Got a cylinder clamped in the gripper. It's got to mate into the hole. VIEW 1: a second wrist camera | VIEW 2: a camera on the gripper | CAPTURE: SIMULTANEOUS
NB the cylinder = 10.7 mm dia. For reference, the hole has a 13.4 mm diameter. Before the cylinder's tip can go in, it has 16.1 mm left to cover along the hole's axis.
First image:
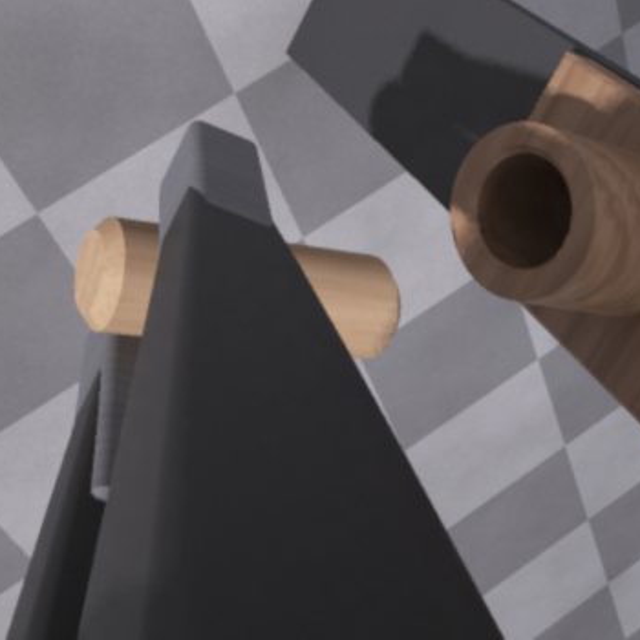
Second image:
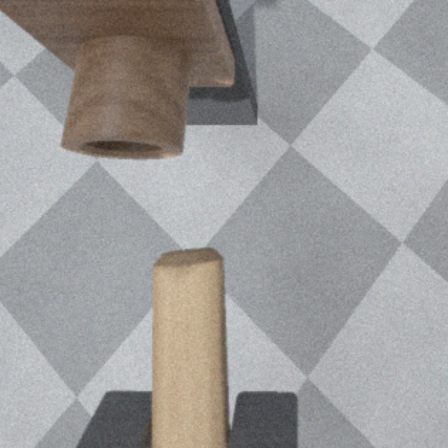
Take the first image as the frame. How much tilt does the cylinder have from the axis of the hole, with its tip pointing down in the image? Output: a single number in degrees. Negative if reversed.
-1

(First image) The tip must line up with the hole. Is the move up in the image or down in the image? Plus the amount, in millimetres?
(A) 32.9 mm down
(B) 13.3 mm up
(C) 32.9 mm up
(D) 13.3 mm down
B

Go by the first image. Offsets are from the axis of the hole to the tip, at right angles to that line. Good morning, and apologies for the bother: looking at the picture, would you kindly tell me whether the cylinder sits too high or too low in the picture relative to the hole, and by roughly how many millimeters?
Too low, by 13.3 mm

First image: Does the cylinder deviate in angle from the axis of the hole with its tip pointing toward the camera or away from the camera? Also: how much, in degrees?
toward, 7 degrees

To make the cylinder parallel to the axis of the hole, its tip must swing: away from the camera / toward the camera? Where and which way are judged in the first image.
away

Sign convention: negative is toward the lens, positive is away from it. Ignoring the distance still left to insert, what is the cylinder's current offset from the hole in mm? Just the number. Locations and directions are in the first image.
3.7
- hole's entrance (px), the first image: (517, 209)
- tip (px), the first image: (378, 307)
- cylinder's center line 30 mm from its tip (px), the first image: (124, 275)
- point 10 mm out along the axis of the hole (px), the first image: (457, 195)
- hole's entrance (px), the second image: (123, 149)
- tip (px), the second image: (188, 250)
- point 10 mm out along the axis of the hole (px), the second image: (115, 210)
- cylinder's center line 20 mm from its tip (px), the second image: (191, 404)
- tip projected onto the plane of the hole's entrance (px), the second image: (196, 145)
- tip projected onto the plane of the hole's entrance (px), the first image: (480, 321)

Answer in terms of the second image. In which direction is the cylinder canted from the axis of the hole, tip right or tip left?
left

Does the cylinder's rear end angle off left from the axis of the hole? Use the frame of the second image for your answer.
no

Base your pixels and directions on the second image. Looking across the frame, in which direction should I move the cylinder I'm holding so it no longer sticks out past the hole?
To the left.
